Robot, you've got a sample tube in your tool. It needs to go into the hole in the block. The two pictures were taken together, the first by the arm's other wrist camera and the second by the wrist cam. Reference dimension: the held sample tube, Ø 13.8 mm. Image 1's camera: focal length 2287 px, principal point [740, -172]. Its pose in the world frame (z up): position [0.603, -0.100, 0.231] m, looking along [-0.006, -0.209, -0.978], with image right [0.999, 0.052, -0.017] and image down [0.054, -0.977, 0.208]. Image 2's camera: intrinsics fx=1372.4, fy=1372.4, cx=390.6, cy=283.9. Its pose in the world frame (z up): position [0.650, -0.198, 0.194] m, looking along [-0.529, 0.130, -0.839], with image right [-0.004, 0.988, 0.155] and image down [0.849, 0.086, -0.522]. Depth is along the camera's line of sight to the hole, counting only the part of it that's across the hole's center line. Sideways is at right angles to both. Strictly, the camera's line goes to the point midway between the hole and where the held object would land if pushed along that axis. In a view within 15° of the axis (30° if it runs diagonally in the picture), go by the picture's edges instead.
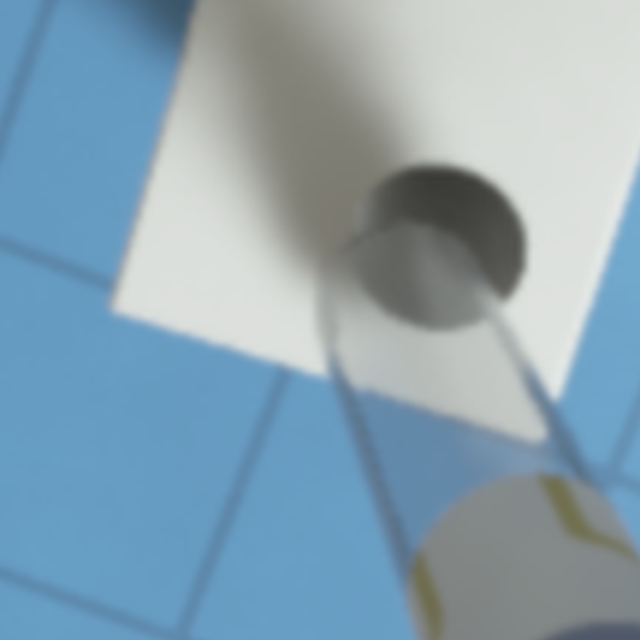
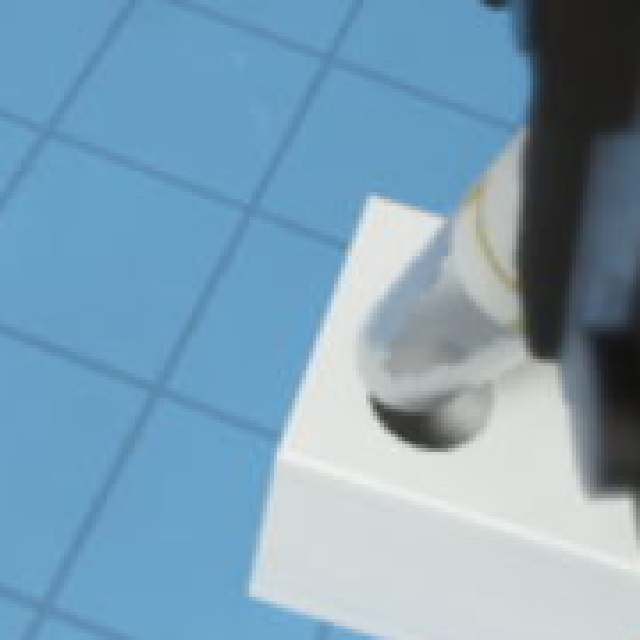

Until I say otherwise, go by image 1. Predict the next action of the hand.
Tilt the sample tube's back end 16 degrees to the left and 9 degrees away from the viewer, pivoting on its tip. Shift the sample tube 1.4 mm to the right and 3.4 mm toward the viewer. Then slide it straight in.
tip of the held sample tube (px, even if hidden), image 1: [398, 302]
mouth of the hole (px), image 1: [439, 247]
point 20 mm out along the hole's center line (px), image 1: [398, 355]
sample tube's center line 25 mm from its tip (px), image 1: [456, 433]
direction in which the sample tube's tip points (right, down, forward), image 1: [-0.30, -0.17, 0.94]
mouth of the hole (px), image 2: [431, 392]
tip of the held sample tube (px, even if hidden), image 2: [413, 352]
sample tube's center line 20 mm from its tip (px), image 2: [456, 315]
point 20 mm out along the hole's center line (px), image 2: [466, 302]
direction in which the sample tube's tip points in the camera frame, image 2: [-0.20, 0.22, 0.95]
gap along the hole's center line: 4.7 mm
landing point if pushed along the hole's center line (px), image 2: [406, 372]
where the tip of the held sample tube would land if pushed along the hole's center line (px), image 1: [408, 278]
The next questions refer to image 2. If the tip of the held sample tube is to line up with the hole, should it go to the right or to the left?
right
